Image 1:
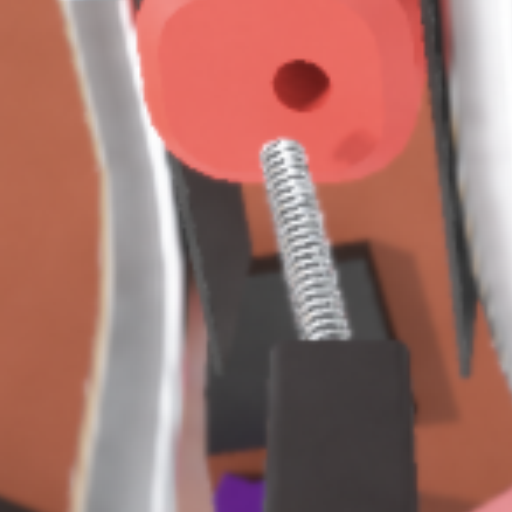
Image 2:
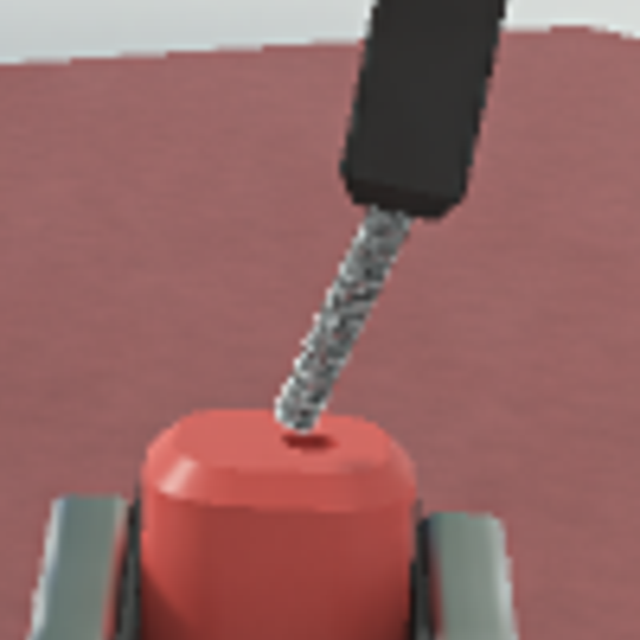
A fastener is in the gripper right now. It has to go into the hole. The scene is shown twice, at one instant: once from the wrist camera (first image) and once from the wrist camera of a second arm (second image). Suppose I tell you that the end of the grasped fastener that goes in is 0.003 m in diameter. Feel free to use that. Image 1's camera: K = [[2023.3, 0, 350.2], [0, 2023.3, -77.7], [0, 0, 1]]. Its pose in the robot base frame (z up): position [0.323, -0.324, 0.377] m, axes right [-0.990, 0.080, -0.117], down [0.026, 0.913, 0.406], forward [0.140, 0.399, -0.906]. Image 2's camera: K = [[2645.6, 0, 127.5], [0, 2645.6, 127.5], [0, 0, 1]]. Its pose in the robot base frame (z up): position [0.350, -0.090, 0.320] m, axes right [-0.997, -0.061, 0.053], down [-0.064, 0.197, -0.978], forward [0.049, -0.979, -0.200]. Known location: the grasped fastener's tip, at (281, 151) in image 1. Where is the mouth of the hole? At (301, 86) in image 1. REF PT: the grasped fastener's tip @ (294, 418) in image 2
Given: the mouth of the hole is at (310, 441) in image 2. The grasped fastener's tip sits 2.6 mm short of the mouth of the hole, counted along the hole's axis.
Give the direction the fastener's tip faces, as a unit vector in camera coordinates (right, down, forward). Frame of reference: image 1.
[-0.20, -0.68, 0.70]
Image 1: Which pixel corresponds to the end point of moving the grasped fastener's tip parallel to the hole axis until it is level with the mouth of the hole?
(288, 130)
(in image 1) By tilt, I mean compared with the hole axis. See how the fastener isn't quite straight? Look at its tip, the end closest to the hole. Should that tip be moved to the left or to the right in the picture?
Right
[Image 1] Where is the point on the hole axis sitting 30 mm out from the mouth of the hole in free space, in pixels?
(206, 368)
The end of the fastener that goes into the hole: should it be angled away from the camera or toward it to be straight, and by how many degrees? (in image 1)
Away from the camera, 14.4°
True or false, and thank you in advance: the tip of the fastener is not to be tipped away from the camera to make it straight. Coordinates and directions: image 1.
False
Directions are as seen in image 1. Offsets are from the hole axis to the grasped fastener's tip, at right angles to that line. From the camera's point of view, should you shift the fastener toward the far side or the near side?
The near side
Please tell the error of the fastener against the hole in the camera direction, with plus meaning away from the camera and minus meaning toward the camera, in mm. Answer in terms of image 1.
+3.5 mm
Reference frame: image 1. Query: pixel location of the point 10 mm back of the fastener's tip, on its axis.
(310, 278)
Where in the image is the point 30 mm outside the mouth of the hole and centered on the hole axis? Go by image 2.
(330, 6)
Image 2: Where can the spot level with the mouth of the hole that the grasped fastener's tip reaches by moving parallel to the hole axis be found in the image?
(292, 456)
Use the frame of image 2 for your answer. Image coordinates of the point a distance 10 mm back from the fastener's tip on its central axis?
(347, 307)
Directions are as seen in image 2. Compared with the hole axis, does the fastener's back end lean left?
No
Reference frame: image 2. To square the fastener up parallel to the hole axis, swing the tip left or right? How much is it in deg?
18.0° right
